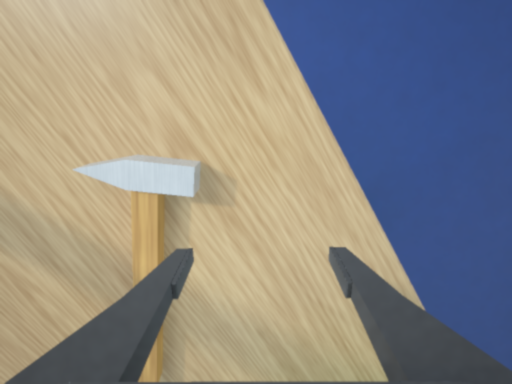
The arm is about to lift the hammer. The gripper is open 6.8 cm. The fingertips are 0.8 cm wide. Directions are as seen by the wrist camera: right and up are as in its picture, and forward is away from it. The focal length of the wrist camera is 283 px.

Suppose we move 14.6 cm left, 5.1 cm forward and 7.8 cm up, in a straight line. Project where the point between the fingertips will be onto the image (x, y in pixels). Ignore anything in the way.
(46, 123)

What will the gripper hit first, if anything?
Nothing

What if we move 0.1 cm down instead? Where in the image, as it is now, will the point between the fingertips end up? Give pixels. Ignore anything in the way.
(260, 255)

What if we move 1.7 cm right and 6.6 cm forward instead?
(282, 234)

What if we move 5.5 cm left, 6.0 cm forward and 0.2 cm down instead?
(182, 238)

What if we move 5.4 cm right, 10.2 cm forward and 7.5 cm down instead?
(321, 314)

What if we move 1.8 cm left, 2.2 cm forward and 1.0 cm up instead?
(230, 228)

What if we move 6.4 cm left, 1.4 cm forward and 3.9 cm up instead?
(145, 178)

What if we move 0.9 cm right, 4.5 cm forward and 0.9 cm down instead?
(273, 251)

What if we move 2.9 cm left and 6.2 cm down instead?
(202, 375)
